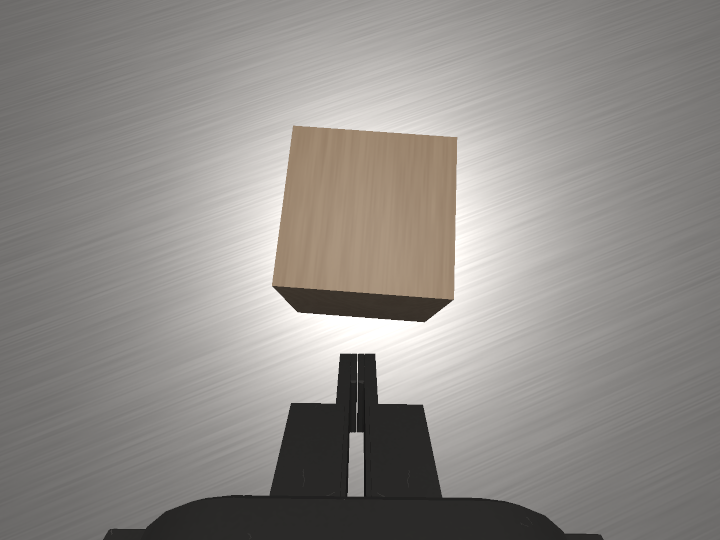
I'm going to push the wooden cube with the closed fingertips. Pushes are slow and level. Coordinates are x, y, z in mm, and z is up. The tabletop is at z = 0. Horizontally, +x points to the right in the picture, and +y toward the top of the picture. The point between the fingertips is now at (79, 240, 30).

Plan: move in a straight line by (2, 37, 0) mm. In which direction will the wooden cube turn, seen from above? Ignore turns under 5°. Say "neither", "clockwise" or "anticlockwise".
neither

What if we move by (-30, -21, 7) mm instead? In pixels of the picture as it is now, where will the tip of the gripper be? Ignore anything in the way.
(253, 453)

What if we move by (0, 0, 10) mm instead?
(357, 377)
